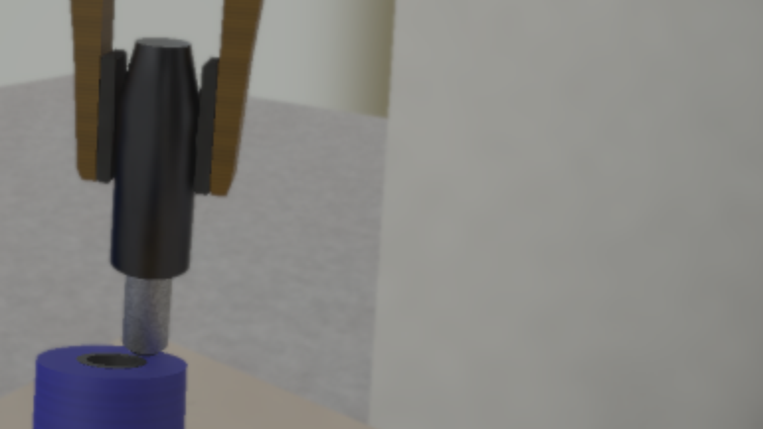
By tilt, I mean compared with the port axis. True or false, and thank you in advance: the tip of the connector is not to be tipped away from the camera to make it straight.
True
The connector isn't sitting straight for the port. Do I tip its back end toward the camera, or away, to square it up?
Away
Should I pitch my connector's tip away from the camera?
No.
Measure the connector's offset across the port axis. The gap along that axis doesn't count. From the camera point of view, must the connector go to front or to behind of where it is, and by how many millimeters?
To front, 4.4 mm
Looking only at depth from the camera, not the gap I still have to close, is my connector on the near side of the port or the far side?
It's on the far side.
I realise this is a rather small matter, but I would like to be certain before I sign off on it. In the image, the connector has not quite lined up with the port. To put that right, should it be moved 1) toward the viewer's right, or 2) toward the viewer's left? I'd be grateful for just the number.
2
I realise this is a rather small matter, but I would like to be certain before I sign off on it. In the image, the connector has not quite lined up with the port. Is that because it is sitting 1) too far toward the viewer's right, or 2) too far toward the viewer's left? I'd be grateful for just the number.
1
